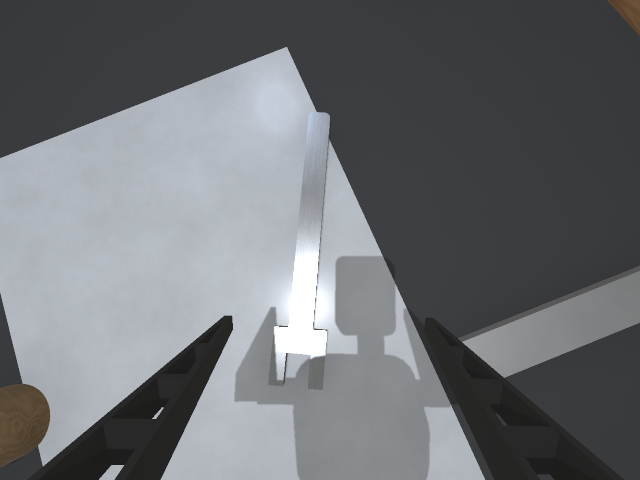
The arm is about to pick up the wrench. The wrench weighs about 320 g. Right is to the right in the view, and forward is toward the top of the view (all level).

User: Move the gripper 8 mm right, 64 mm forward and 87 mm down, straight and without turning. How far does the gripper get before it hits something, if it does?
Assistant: All the way

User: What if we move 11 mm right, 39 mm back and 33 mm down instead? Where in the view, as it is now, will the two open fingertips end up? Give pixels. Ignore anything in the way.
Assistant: (268, 394) and (433, 397)

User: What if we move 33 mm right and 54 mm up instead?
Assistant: (294, 334) and (597, 338)

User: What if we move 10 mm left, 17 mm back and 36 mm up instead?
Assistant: (169, 381) and (426, 385)

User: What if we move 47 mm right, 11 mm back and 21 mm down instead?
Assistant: (336, 342) and (508, 344)
